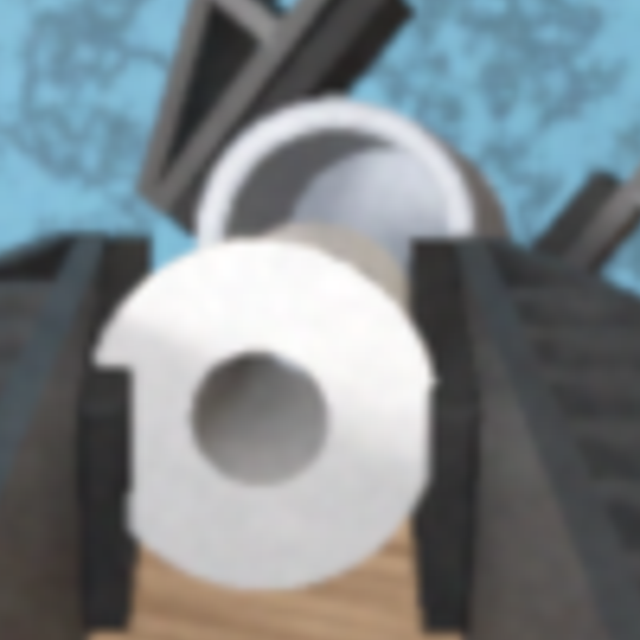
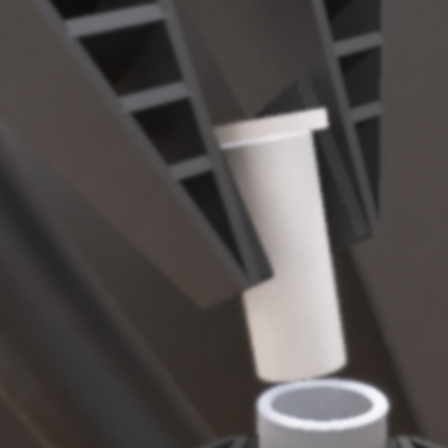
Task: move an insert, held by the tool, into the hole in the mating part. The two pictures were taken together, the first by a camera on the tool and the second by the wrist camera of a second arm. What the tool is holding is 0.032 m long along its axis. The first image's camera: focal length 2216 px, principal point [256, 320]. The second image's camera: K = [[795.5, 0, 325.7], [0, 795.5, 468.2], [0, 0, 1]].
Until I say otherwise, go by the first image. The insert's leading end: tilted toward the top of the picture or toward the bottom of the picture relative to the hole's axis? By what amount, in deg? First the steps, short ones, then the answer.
Leading end at [315, 321]
30 mm back along its center line: [265, 408]
If it were straight, that would be at [205, 327]
The difference has a component of 81.5 px toward the bottom of the picture
At about 20.56 px/mm, that's 81.5 / 20.56 = 4.0 mm
Its back end leans asin(4.0 / 30) = 8° that way, so its leading end points toward the top of the picture
=> Up, 8°

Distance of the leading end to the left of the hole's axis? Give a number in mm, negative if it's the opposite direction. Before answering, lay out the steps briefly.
Leading end at [315, 321], hole at [333, 241]
Gap along the axis ≈ 3.6 mm
Pushed straight in, it lands at [325, 321]
Its miss has a component of 7.7 px to the left
Scale that way ≈ 15.53 px/mm
Offset = 7.7 / 15.53 = 0.5 mm
=> 0.5

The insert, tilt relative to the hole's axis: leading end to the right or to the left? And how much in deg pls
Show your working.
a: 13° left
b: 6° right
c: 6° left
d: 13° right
Leading end at [315, 321]
30 mm back along its center line: [265, 408]
If it were straight, that would be at [205, 327]
The difference has a component of 57.8 px to the right
At about 20.09 px/mm, that's 57.8 / 20.09 = 2.9 mm
Its back end leans asin(2.9 / 30) = 6° that way, so its leading end points to the left
=> c

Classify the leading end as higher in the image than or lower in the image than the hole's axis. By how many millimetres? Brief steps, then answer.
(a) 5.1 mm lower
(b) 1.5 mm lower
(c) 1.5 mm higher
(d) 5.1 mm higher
Leading end at [315, 321], hole at [333, 241]
Gap along the axis ≈ 3.6 mm
Pushed straight in, it lands at [325, 321]
Its miss has a component of 79.7 px toward the bottom of the picture
Scale that way ≈ 15.76 px/mm
Offset = 79.7 / 15.76 = 5.1 mm
=> a
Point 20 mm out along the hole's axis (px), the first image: [270, 231]
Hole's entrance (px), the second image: [322, 400]
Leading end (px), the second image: [302, 366]
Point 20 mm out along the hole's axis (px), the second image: [322, 255]
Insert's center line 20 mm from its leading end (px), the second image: [276, 222]
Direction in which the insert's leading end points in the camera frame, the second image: [0.15, 0.90, 0.40]
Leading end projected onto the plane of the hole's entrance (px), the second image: [302, 390]

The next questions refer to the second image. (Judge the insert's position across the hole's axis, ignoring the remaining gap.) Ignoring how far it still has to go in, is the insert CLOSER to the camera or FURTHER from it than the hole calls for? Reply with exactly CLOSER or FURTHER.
FURTHER

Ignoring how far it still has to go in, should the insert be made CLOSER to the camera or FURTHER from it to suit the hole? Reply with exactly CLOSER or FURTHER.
CLOSER

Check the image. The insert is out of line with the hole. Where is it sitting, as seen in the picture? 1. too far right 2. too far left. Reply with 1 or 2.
2

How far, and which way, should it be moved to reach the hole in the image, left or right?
2.9 mm right

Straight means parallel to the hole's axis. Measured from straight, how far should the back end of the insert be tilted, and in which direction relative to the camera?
2°, toward the camera

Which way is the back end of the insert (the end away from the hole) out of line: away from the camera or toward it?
Away from the camera
